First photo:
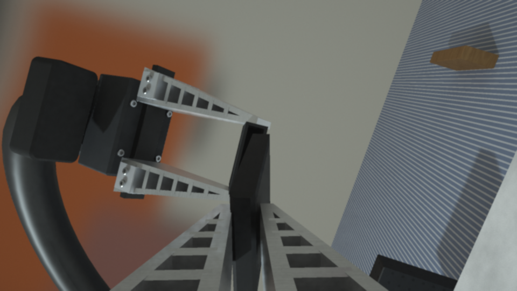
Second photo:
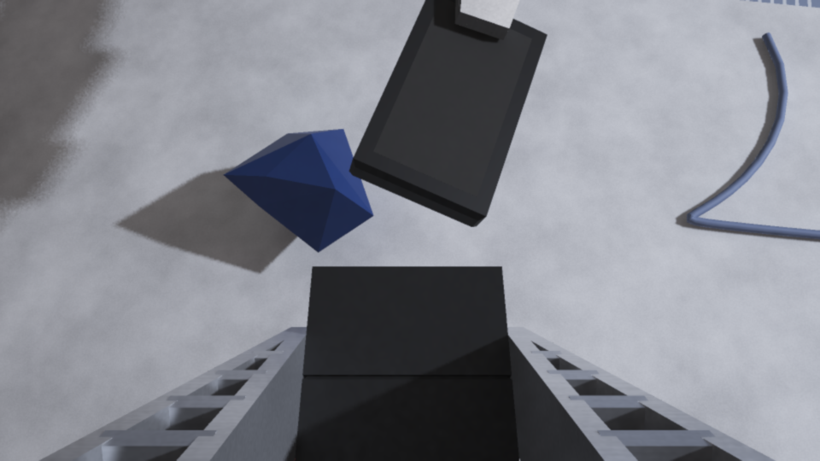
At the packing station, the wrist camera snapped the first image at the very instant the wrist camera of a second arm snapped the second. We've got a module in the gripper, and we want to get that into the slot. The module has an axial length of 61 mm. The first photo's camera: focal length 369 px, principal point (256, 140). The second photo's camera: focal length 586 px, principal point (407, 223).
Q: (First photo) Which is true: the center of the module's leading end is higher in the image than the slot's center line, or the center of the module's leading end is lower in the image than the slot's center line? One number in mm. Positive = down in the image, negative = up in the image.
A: 3.1
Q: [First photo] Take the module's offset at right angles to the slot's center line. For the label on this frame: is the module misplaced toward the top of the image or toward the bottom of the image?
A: Bottom
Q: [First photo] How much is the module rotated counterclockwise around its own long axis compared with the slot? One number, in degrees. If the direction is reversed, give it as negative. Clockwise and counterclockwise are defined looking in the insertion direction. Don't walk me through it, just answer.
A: 14
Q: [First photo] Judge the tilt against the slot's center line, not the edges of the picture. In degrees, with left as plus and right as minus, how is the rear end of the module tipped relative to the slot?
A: +10°
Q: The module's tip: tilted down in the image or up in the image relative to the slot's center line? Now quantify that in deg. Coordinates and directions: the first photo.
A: 18° up
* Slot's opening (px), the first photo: (248, 160)
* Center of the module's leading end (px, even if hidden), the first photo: (262, 169)
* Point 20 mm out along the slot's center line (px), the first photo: (250, 162)
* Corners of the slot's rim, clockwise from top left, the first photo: (248, 124), (264, 128), (248, 196), (232, 192)
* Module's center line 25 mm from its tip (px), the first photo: (256, 193)
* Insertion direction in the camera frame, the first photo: [-0.07, 0.01, 1.00]
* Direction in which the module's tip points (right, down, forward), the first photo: [0.10, -0.30, 0.95]
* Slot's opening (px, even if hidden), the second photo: (407, 278)
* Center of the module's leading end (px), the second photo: (414, 198)
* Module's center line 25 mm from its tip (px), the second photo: (447, 115)
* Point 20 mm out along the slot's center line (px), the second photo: (407, 198)
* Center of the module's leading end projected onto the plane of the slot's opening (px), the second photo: (415, 288)
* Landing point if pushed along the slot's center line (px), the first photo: (257, 166)
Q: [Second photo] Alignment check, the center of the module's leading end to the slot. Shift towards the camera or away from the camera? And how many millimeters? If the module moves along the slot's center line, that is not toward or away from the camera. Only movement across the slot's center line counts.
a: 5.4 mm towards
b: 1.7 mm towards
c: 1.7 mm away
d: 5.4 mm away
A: a
